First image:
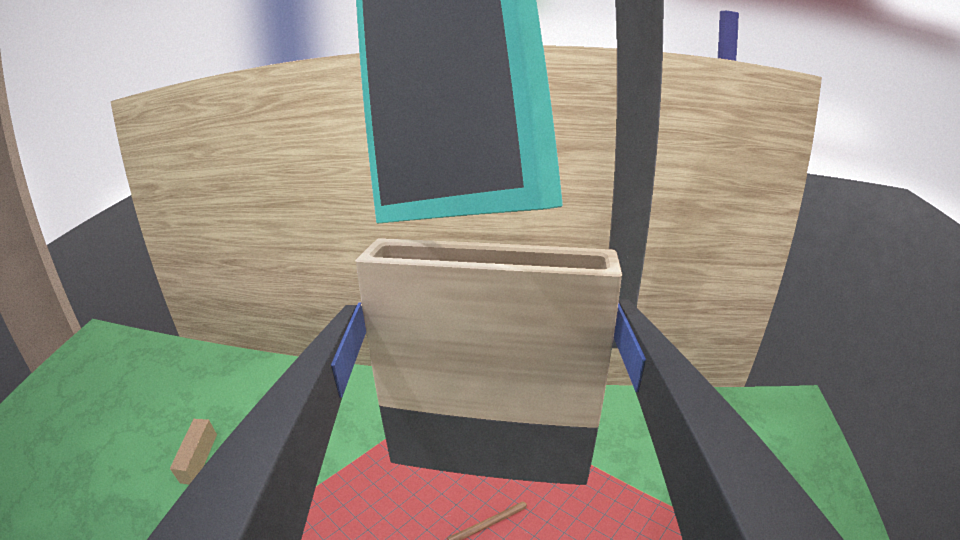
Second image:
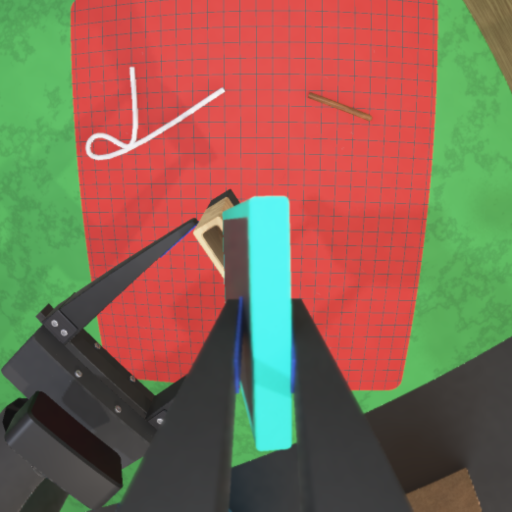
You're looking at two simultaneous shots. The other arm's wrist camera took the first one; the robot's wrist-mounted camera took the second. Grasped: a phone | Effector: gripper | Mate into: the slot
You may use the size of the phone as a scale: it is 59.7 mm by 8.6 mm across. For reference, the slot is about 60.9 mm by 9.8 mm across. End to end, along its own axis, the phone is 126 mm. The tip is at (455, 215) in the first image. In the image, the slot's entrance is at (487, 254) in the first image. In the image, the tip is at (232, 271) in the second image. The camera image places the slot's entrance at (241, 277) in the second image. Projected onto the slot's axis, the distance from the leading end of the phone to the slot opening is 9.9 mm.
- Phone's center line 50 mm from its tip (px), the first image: (435, 29)
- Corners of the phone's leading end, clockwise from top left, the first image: (374, 224), (397, 220), (565, 206), (543, 209)
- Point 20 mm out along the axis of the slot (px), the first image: (486, 178)
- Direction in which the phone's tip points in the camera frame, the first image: [0.11, 0.98, 0.14]
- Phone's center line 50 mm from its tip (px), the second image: (241, 285)
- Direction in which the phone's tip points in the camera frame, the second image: [-0.11, -0.05, 0.99]
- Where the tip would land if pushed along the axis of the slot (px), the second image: (234, 264)
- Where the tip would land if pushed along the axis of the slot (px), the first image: (457, 251)

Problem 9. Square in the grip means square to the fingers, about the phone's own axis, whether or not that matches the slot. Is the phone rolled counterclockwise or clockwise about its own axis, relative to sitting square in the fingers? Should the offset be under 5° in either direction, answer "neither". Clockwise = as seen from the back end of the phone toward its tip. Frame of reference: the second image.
neither

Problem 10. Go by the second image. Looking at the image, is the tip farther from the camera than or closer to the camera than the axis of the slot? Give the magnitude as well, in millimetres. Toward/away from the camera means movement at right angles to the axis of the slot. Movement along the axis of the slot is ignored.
Closer, 6.5 mm

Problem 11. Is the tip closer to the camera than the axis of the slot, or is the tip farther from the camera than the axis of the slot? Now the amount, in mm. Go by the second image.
Closer, 6.5 mm

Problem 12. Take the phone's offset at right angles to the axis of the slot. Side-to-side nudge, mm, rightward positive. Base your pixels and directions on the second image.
4.9 mm

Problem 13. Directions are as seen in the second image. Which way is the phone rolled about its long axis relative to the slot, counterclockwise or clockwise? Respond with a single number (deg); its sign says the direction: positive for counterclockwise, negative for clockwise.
-31.1

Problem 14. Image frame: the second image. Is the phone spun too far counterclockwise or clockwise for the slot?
Clockwise

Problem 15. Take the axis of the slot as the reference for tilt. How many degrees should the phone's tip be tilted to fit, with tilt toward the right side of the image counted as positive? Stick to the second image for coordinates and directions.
5.6°

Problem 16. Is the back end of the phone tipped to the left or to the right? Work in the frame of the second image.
right

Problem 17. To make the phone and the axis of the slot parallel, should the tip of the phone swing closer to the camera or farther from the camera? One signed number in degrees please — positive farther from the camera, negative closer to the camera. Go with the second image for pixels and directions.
-15.8

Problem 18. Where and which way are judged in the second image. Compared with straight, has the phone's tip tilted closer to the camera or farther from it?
Farther from the camera.
